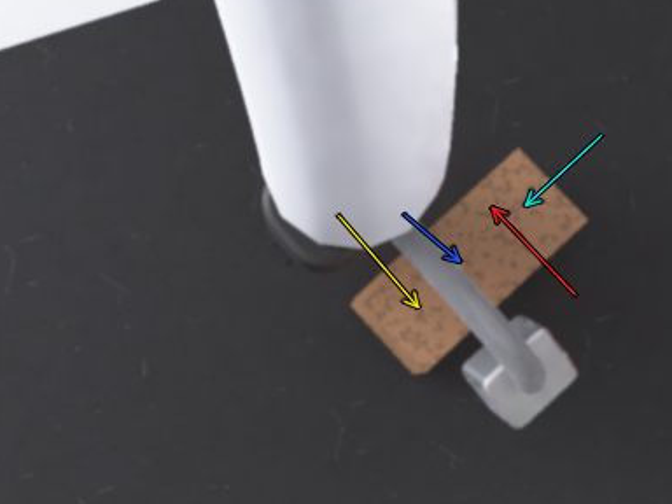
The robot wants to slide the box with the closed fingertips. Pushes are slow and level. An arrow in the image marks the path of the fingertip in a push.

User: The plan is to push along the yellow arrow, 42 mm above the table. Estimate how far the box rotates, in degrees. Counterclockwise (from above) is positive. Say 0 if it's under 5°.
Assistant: 25
